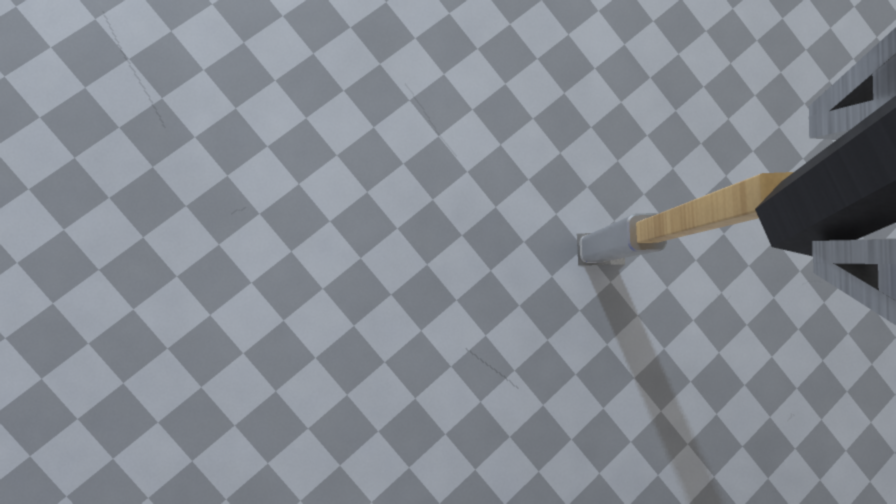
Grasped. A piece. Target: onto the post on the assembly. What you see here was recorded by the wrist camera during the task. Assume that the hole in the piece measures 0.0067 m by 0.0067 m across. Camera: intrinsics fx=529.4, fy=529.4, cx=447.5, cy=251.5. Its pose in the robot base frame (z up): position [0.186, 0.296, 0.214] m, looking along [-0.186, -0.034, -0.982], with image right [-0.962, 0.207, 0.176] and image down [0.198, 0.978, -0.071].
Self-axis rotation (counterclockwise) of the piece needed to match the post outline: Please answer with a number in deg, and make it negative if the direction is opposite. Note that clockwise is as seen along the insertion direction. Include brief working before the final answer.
Across its leading end, its midline runs from (780, 184) to (813, 255)
Matched to the post, that would run from (789, 183) to (804, 256)
So it's rolled about 13° counterclockwise
=> -13
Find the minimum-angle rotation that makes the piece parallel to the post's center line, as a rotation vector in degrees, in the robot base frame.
[-11, 0, 3]
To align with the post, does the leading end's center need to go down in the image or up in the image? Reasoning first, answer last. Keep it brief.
Leading end at (797, 219), post at (779, 191)
Gap along the axis ≈ 3.4 mm
Pushed straight on, it lands at (784, 221)
Its miss has a component of 31.0 px down in the image
Scale that way ≈ 5.95 px/mm
Offset = 31.0 / 5.95 = 5.2 mm
=> up
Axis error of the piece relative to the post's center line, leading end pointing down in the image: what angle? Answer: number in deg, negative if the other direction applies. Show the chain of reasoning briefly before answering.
Leading end at (797, 219)
20 mm back along its center line: (884, 168)
If it were straight, that would be at (895, 199)
The difference has a component of 32.7 px up in the image
At about 8.05 px/mm, that's 32.7 / 8.05 = 4.1 mm
Its back end leans asin(4.1 / 20) = 12° that way, so its leading end points down in the image
=> 12
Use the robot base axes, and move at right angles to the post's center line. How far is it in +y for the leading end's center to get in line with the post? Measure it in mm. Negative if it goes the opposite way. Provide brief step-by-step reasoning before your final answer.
Move down in the image ≈ -5.2 mm, along [-0.04, 1.00, 0.05]
Move away from the camera ≈ 0.8 mm, along [-0.98, -0.05, 0.22]
y: -5.2 × 1.0 + 0.8 × -0.05 = -5.2 mm
=> -5.2
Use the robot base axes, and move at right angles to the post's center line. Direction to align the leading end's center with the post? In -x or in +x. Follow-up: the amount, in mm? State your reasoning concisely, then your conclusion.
Move down in the image ≈ -5.2 mm, along [-0.04, 1.00, 0.05]
Move away from the camera ≈ 0.8 mm, along [-0.98, -0.05, 0.22]
x: -5.2 × -0.04 + 0.8 × -0.98 = -0.6 mm
=> 0.6 mm -x
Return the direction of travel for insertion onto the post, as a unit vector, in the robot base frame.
[-0.22, 0.04, -0.97]
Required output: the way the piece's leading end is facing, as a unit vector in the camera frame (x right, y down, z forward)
[0.09, 0.26, 0.96]
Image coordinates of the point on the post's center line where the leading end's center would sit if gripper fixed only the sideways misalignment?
(792, 187)
